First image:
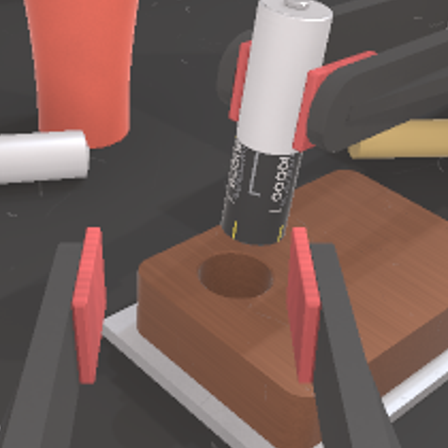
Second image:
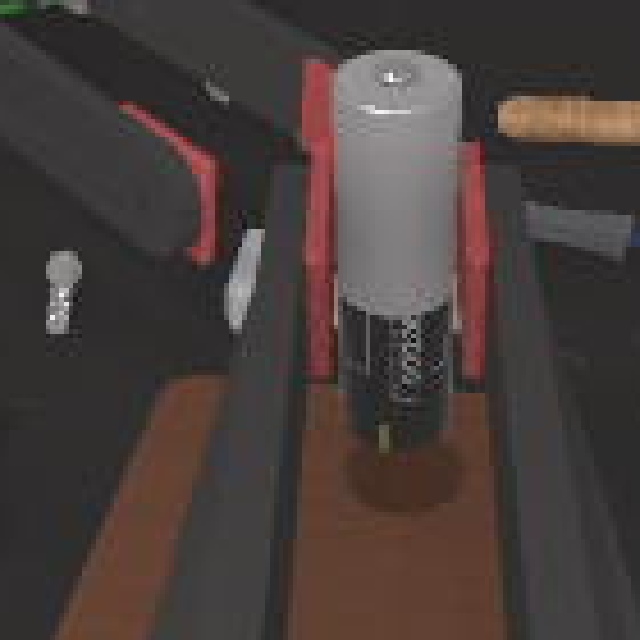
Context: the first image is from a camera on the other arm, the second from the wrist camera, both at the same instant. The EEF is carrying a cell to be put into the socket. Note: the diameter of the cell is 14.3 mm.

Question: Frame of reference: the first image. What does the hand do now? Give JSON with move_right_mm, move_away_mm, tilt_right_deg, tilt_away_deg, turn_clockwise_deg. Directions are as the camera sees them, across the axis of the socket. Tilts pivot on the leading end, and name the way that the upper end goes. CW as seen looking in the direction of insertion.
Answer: {"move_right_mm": -2.5, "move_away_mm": -1.6, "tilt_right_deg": -3, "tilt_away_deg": -4, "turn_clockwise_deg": 0}
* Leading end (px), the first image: x=252, y=229
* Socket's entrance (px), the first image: x=235, y=273
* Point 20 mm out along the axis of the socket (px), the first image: x=244, y=201
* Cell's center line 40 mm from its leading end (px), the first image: x=286, y=56
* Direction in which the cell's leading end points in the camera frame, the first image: [-0.13, 0.81, 0.57]
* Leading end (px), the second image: x=396, y=414
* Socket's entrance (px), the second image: x=404, y=468
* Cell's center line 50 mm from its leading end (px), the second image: x=396, y=77
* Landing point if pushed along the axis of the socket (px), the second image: x=396, y=482
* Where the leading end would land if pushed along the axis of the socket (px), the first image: x=247, y=270
